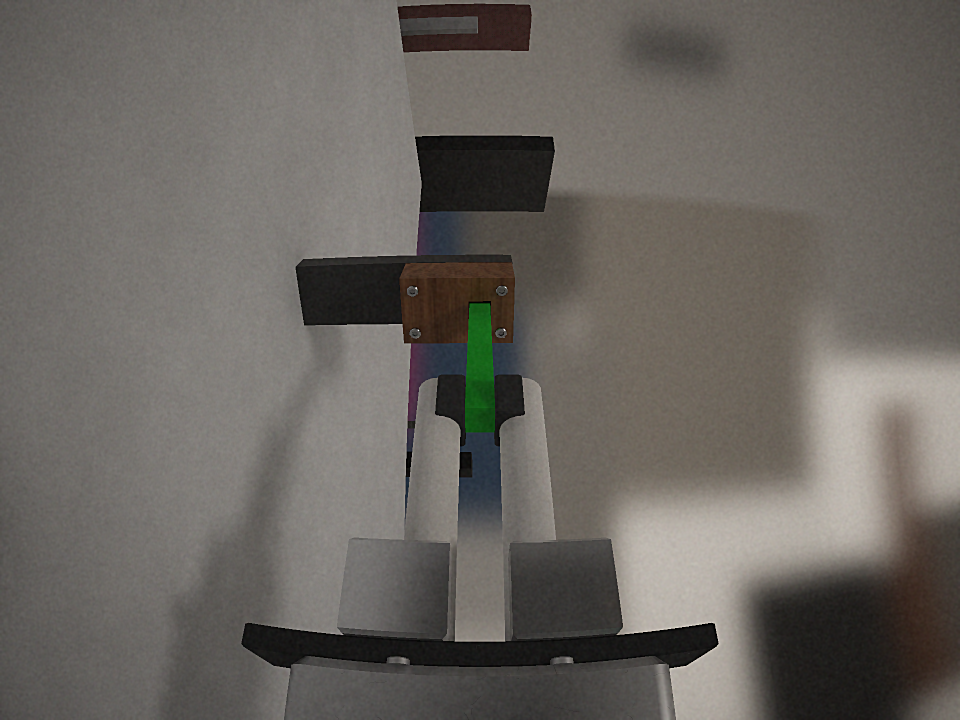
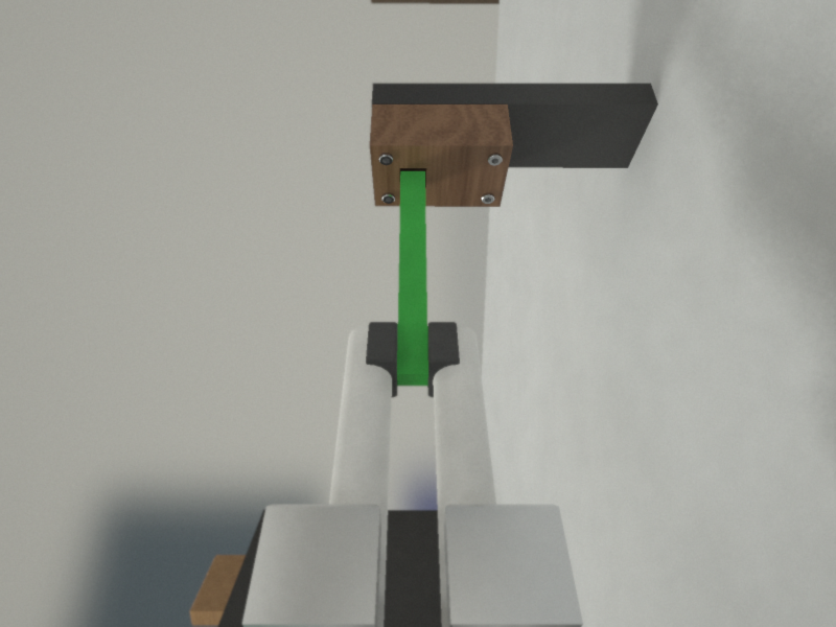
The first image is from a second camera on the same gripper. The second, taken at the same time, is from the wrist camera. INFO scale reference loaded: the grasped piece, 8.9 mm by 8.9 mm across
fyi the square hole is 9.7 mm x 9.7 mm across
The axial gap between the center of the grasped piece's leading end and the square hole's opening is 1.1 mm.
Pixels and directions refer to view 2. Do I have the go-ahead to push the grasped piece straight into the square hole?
Yes. It's lined up and straight, so slide it straight in.
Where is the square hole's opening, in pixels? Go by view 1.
(479, 311)
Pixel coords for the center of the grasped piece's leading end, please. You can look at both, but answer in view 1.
(479, 312)
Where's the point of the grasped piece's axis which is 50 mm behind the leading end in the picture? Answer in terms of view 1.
(479, 371)
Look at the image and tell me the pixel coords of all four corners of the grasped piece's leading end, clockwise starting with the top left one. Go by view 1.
(469, 303), (490, 303), (489, 322), (469, 322)
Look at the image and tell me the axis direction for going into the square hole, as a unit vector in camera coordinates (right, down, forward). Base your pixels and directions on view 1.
[0.00, -0.48, 0.88]
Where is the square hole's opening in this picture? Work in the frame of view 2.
(413, 178)
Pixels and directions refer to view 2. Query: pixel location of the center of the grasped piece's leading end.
(412, 180)
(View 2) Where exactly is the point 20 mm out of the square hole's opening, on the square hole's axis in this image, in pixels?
(412, 220)
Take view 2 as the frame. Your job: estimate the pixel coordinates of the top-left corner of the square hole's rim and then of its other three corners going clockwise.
(399, 168), (426, 168), (426, 187), (400, 187)
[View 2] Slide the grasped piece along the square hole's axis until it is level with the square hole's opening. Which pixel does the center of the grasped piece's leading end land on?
(412, 177)
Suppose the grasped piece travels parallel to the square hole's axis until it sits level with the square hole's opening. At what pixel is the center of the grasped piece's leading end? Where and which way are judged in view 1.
(479, 311)
